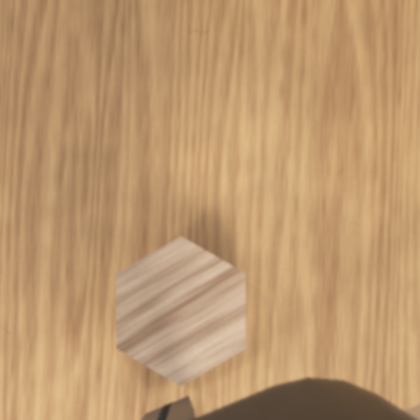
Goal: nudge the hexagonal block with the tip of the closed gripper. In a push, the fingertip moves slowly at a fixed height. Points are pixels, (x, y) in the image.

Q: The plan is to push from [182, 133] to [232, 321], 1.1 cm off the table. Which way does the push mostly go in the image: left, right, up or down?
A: down

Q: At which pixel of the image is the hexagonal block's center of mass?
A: [182, 309]

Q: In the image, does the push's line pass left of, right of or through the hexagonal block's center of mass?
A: Right of it

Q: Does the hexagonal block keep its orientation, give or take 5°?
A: No
